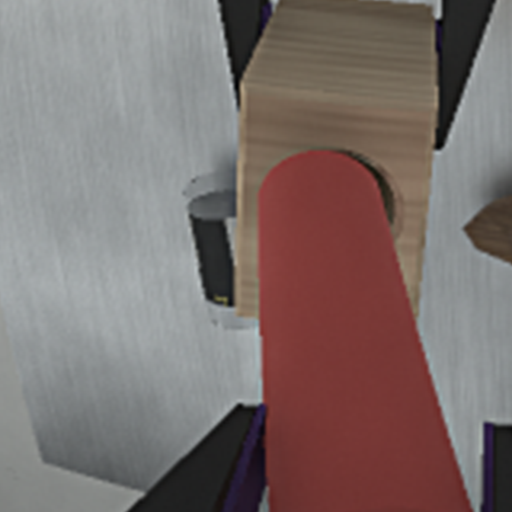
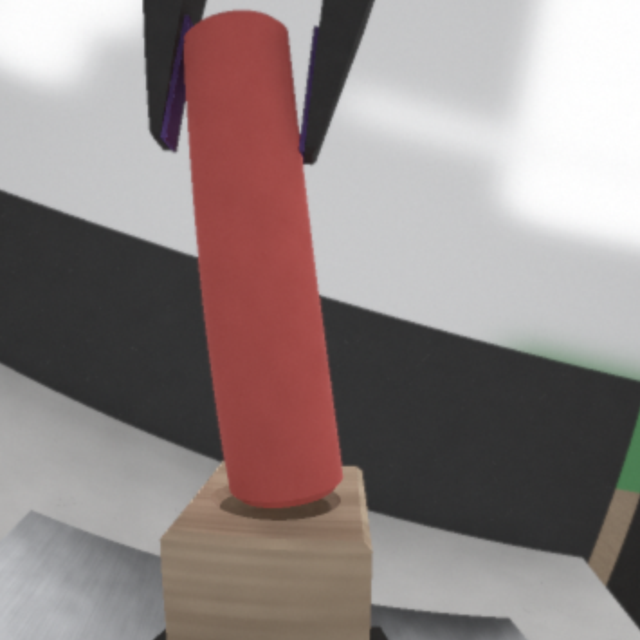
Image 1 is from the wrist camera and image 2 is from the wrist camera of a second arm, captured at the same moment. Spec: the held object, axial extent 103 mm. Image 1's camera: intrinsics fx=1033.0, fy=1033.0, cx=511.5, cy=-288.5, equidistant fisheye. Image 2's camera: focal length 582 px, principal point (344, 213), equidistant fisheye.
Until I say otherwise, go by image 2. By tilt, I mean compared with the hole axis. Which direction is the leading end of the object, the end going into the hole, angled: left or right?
right
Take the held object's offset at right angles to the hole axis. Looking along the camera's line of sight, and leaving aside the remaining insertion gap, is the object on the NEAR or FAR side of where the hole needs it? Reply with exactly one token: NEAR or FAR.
NEAR
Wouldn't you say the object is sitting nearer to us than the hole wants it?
Yes
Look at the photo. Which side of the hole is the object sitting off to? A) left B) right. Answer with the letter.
B
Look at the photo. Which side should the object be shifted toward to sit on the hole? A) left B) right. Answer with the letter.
A
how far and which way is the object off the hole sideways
2.6 mm right
